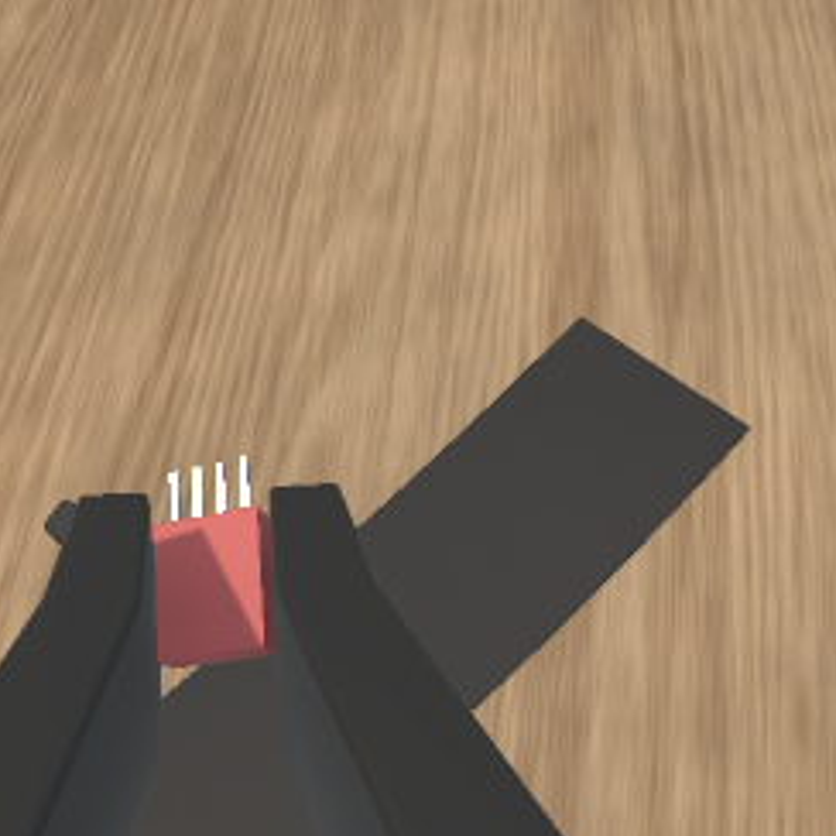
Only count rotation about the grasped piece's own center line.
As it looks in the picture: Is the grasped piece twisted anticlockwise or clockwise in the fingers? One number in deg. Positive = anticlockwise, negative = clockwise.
22
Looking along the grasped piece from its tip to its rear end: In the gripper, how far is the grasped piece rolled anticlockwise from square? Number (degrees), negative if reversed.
-22
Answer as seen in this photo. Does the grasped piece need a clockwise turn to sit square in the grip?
yes
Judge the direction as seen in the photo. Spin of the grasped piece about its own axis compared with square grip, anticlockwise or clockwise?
anticlockwise
